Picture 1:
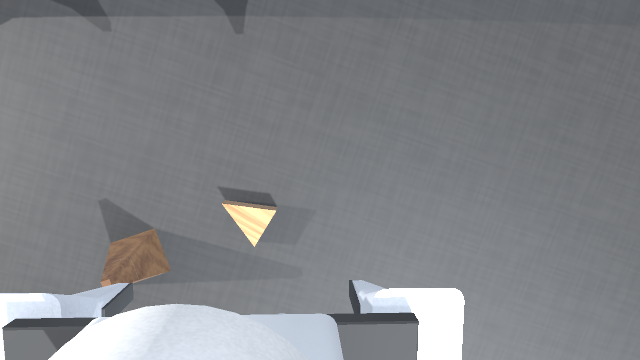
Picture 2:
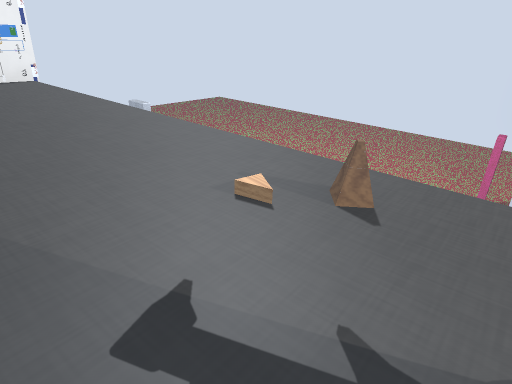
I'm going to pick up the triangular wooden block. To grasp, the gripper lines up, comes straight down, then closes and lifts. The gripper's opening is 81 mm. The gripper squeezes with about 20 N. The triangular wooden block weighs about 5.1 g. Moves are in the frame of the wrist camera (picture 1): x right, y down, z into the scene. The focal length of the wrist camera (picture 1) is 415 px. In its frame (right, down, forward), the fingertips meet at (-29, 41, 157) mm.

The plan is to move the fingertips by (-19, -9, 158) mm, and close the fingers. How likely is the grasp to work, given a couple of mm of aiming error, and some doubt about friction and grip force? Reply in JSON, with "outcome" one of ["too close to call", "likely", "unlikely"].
{"outcome": "too close to call"}
